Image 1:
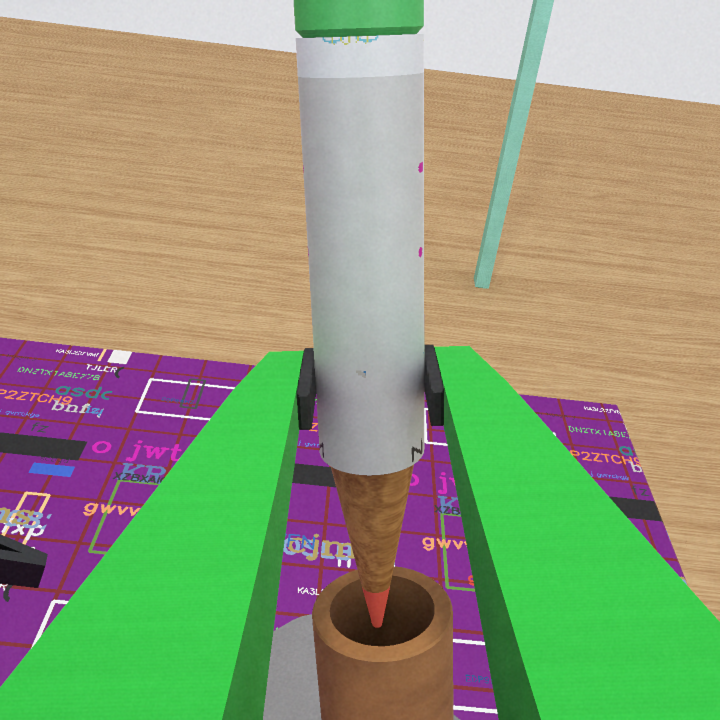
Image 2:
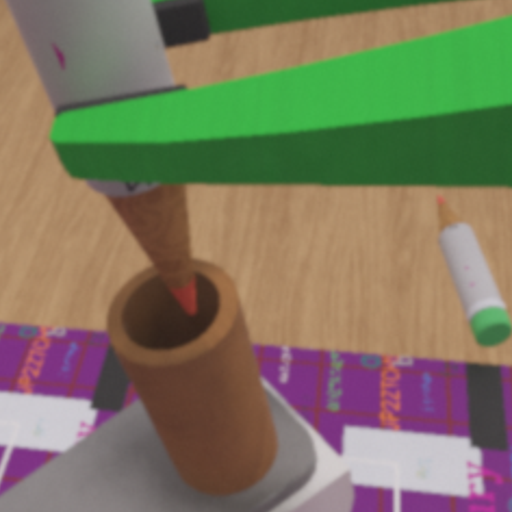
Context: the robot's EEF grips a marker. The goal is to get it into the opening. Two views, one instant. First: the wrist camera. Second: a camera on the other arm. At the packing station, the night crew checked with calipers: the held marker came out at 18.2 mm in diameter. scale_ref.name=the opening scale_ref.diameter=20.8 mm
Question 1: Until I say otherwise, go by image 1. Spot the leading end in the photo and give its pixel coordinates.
(377, 624)
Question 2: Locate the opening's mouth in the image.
(382, 608)
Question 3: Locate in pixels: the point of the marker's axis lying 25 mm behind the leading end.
(373, 513)
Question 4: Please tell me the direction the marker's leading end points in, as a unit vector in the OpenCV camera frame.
[0.03, 0.92, 0.38]
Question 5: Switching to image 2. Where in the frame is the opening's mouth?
(170, 309)
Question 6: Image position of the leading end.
(191, 311)
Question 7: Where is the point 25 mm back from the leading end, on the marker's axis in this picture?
(157, 217)
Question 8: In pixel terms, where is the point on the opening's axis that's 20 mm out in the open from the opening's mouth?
(142, 238)
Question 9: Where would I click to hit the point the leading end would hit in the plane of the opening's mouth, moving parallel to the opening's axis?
(191, 311)
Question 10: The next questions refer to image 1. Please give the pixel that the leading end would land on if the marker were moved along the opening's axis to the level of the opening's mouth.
(377, 625)
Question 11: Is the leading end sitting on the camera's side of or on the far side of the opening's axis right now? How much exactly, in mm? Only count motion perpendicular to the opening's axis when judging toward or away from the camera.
5 mm to the camera's side
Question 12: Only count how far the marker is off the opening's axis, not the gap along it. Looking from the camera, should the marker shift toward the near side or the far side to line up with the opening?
Far side
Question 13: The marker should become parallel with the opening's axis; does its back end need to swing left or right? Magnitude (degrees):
1° left
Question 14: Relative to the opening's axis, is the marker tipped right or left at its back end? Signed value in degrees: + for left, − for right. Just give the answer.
-1
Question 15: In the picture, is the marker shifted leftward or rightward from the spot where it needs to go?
It's shifted leftward.
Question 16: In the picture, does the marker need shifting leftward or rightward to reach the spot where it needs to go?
It needs shifting rightward.
